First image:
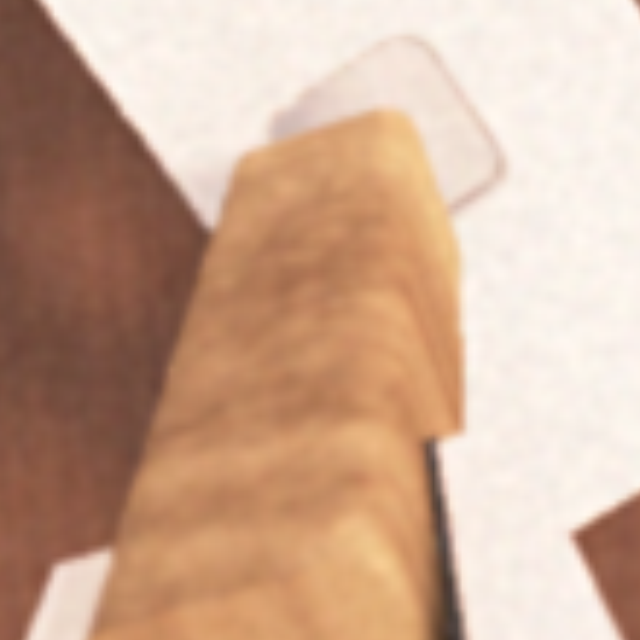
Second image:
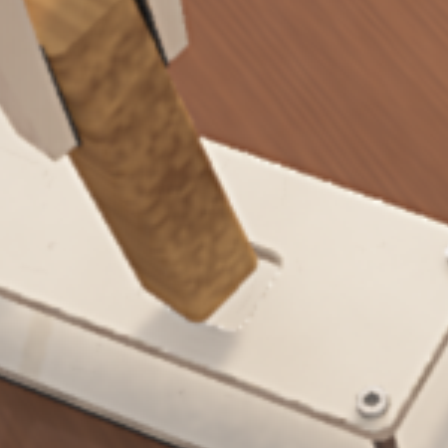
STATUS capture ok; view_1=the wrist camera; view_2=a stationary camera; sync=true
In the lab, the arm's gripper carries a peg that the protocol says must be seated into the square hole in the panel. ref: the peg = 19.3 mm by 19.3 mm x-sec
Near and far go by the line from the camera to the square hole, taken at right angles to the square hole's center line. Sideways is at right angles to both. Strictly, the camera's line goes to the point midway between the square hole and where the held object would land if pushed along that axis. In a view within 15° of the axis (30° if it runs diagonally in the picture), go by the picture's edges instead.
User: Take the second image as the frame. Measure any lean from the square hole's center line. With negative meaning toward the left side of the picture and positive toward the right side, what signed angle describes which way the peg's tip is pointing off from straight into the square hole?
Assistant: +4°
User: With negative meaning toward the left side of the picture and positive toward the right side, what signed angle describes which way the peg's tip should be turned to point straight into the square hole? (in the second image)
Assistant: -4°
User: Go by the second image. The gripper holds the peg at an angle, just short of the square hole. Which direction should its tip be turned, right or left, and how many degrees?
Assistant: Left, 4 degrees
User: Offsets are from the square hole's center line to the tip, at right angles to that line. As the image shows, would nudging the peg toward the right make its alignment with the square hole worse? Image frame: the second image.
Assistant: No
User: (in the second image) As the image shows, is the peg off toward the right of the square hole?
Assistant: No
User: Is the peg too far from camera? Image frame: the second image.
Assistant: No
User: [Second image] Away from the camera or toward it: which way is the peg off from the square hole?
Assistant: toward
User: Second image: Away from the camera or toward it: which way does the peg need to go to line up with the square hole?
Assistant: away
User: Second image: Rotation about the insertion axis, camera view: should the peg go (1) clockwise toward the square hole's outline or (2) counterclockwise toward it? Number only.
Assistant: 2
